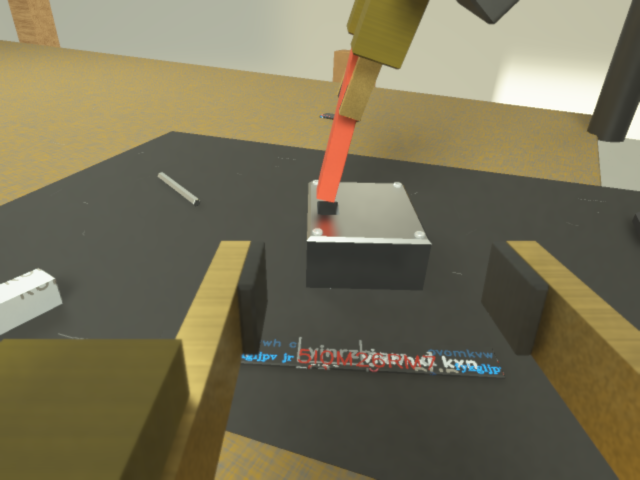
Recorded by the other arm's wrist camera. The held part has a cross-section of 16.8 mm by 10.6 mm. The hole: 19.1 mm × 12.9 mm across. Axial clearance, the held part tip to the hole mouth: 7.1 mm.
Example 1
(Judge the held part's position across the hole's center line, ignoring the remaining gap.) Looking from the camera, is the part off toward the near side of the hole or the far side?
Far side
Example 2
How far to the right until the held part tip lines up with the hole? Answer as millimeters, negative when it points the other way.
2
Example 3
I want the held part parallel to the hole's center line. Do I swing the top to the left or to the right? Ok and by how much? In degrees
Left, 11°
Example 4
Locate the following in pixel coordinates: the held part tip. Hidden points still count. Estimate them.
x=325, y=194
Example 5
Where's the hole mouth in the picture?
x=327, y=207
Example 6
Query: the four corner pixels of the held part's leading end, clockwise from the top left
x=316, y=187, x=333, y=190, x=334, y=202, x=316, y=198
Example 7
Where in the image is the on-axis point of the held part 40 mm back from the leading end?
x=342, y=129
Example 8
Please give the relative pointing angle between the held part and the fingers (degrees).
9°
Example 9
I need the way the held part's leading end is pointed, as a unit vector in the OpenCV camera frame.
[-0.22, 0.85, 0.49]
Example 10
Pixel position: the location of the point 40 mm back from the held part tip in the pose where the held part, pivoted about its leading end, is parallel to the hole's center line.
x=328, y=127
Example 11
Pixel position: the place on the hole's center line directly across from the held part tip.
x=328, y=197
